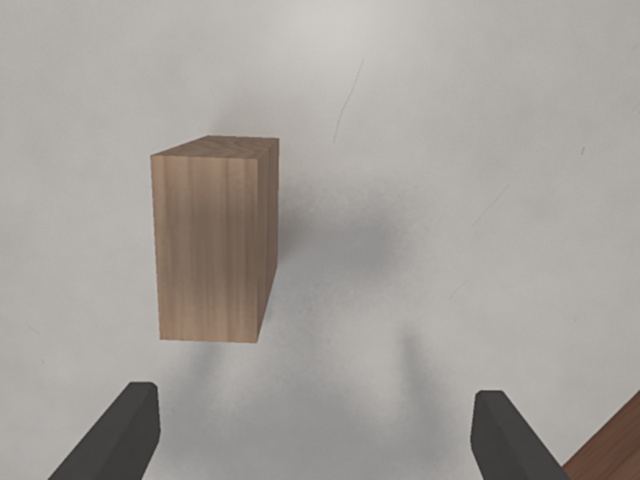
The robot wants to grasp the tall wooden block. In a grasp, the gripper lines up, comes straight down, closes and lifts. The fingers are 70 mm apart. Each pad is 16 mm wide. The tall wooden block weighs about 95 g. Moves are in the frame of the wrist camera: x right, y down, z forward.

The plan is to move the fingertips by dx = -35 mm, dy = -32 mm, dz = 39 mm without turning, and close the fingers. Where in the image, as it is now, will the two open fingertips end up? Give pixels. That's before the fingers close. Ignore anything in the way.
(82, 258) and (315, 263)

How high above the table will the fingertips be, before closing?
89 mm

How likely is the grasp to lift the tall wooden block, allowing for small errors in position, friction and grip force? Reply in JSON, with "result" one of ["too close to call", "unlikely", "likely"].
{"result": "unlikely"}
